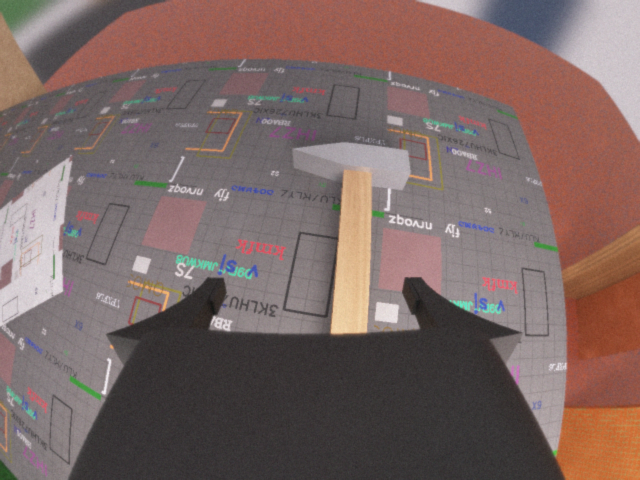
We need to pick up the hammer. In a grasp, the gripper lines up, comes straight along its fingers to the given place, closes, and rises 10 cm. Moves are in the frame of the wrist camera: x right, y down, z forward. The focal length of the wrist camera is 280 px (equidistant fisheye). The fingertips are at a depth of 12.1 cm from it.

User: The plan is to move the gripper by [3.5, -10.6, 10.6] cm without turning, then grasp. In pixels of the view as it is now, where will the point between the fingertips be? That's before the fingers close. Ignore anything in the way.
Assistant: [357, 139]

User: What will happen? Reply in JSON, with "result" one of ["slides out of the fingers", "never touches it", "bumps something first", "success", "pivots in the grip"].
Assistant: {"result": "never touches it"}
